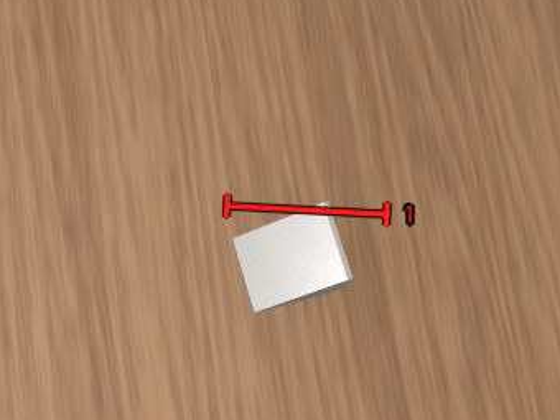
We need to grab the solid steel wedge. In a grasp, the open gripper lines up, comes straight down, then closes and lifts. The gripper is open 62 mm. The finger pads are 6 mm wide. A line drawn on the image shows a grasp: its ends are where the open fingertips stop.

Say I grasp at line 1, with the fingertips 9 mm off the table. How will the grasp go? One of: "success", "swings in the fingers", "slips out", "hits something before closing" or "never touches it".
slips out
